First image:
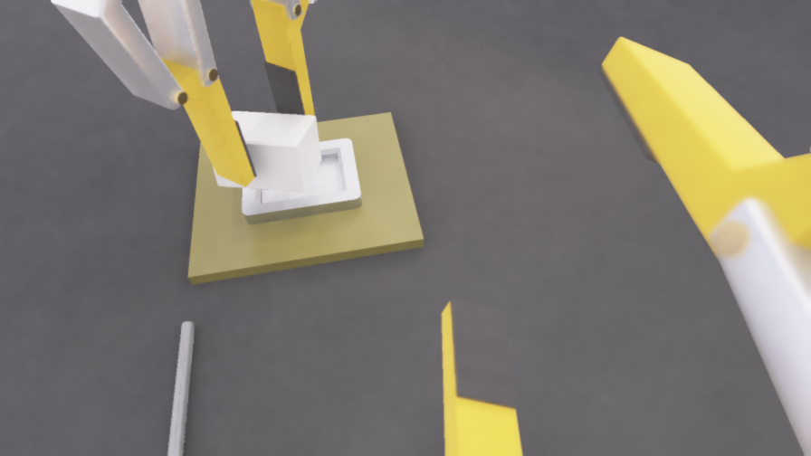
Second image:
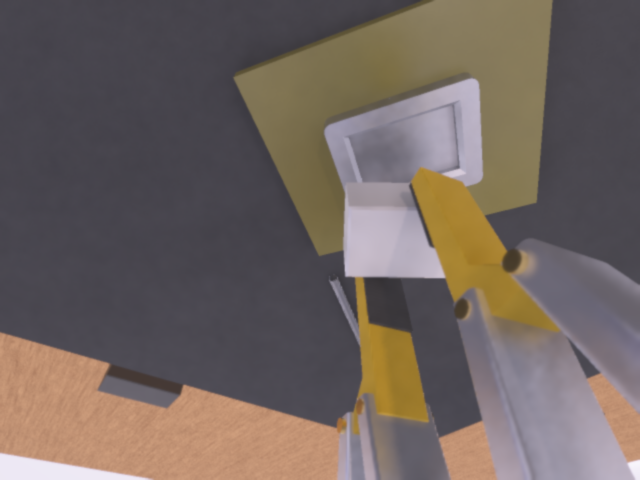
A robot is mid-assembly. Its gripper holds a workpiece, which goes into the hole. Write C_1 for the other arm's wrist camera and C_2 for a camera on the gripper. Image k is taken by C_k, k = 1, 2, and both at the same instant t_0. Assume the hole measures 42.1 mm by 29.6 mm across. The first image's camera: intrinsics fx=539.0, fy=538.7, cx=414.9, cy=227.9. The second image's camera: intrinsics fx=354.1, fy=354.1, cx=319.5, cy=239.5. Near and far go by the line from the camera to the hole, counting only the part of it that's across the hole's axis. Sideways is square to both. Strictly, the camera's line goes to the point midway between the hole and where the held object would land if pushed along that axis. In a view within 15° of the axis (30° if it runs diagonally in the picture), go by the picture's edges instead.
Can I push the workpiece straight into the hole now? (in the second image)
Not yet. Swing the workpiece's rear end 3.6° to the left and 12.0° further from the camera, pivoting on its leading end. Twist it 18.9° anticlockwise, as seen from its rear end. Shift the workpiece 12 mm to the right and 14 mm nearer to the camera. Then slide it straight in.
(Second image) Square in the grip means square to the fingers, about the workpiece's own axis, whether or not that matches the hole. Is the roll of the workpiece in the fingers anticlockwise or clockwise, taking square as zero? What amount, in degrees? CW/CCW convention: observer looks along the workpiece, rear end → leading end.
21.4° anticlockwise
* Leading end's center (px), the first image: (271, 173)
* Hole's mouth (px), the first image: (299, 174)
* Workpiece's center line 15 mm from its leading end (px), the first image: (266, 146)
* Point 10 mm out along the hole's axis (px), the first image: (296, 160)
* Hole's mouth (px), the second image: (407, 156)
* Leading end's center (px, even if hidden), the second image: (394, 215)
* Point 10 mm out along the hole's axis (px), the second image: (411, 168)
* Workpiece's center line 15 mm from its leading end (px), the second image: (400, 231)
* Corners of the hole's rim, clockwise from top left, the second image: (349, 140), (455, 106), (461, 171), (366, 197)
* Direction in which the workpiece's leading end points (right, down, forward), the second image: [0.02, -0.49, 0.87]
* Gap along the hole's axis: 17 mm
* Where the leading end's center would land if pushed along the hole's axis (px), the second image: (388, 191)
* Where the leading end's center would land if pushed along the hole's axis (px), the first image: (279, 198)
